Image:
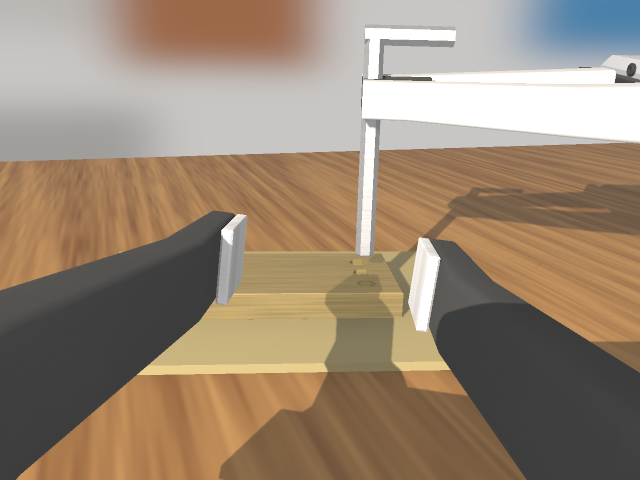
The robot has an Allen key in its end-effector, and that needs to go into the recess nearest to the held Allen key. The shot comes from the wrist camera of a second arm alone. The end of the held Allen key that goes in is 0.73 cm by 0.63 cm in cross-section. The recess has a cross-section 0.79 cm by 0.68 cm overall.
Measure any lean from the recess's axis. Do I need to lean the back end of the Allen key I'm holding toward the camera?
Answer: Yes.

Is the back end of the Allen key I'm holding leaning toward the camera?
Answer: No.

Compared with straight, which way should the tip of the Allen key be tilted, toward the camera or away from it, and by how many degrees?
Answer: Away from the camera, 6°

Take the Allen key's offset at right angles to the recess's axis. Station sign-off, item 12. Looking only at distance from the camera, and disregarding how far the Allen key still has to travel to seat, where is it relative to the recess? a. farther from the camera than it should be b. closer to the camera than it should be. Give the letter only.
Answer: a
